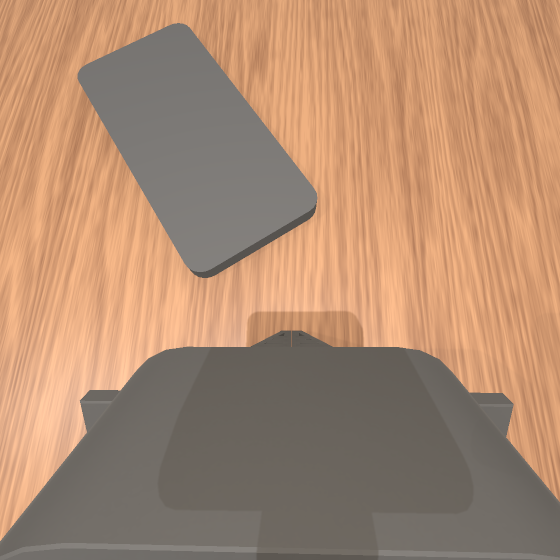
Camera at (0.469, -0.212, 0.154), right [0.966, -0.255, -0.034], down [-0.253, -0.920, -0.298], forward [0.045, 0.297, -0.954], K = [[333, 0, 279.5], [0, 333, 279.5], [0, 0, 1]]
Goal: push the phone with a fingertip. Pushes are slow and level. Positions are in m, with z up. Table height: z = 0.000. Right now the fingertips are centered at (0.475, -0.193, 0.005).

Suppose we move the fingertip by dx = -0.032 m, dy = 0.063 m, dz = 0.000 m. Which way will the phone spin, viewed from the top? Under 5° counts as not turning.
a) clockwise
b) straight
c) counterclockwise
a

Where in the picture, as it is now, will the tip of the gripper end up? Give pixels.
(196, 231)
